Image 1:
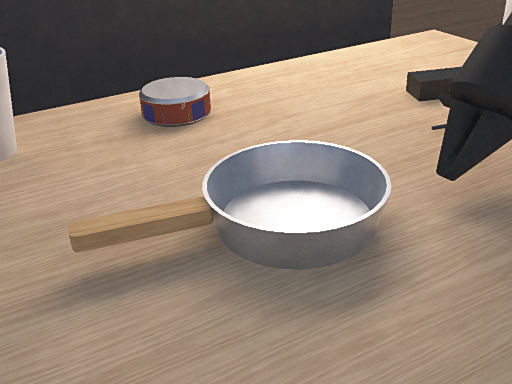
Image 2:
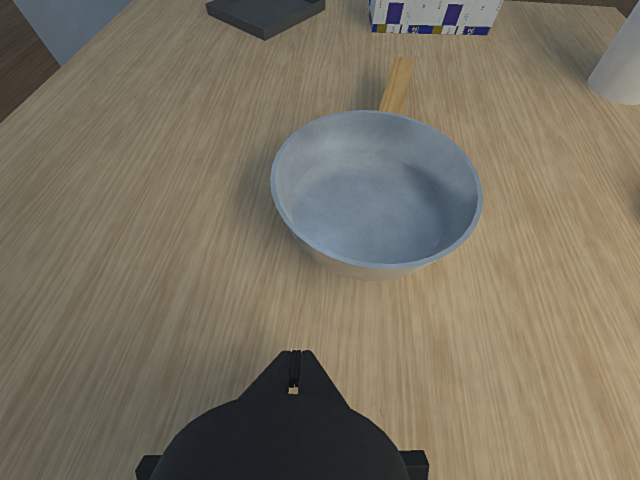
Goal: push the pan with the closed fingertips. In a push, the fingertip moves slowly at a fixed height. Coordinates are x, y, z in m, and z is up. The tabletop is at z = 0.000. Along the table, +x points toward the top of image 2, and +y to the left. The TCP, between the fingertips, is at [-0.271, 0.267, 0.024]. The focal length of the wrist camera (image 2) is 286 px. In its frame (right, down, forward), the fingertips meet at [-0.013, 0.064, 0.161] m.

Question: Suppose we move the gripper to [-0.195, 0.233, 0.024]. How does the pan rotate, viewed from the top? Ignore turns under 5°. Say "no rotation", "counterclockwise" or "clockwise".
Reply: no rotation
